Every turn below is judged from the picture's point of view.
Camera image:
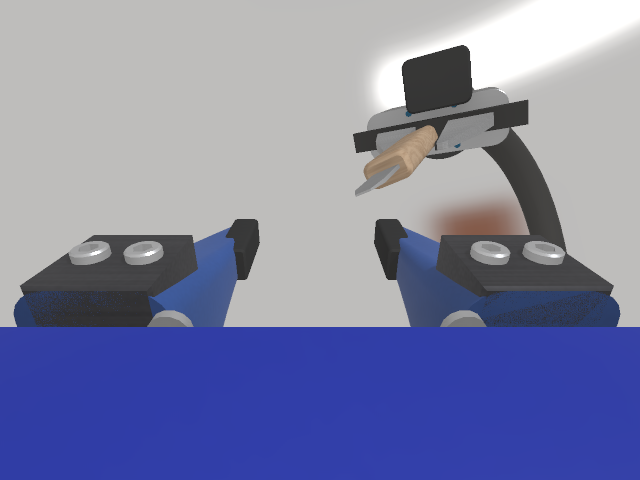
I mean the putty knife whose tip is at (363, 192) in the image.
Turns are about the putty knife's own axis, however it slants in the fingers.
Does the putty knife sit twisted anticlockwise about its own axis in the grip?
yes
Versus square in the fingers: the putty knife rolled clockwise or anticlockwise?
anticlockwise
